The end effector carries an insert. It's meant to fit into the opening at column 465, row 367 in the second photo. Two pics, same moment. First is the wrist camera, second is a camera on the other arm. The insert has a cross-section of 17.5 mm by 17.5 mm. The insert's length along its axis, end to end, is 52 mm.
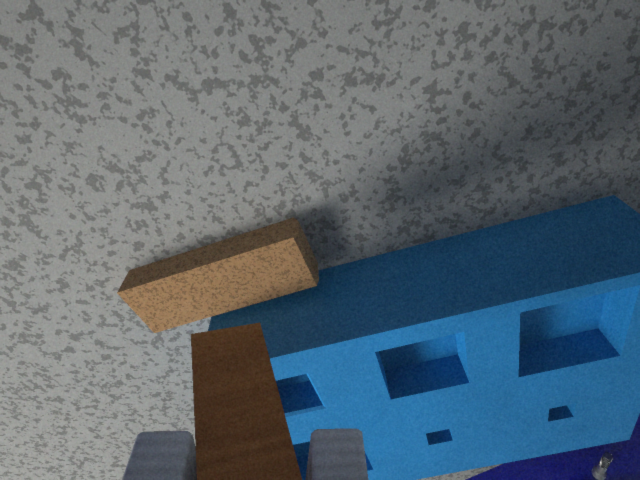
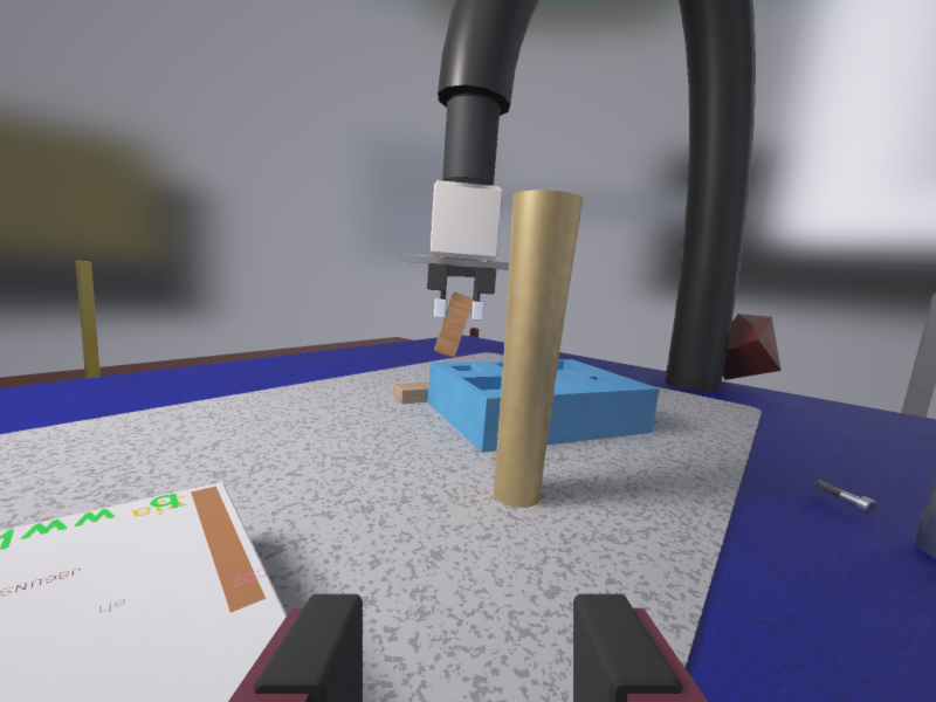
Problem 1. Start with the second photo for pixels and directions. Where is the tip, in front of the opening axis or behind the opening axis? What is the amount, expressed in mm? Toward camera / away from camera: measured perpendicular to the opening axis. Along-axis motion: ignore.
Behind, 29 mm
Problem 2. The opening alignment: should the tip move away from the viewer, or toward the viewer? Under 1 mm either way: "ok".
Toward
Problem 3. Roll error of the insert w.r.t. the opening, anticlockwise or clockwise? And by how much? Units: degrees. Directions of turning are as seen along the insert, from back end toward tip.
Clockwise, 21°
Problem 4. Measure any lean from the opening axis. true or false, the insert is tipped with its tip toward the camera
true
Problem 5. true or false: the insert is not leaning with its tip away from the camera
true
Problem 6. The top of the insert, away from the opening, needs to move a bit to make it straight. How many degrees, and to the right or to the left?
14° to the left
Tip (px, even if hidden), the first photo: x=227, y=349
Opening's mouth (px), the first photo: x=287, y=398
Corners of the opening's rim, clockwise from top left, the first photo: x=248, y=388, x=306, y=375, x=323, y=407, x=270, y=418
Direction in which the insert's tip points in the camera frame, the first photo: [-0.32, -0.48, 0.81]
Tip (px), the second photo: x=443, y=354
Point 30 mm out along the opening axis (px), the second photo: x=468, y=329
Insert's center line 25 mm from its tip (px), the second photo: x=453, y=326
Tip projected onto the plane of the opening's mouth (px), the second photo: x=443, y=358
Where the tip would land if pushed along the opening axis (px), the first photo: x=229, y=338
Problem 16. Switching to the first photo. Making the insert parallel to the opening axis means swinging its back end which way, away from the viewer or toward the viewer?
Away
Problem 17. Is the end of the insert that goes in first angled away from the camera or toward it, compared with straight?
away
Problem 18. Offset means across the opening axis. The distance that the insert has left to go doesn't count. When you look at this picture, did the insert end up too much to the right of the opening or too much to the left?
left
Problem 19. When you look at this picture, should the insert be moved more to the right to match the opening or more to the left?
right
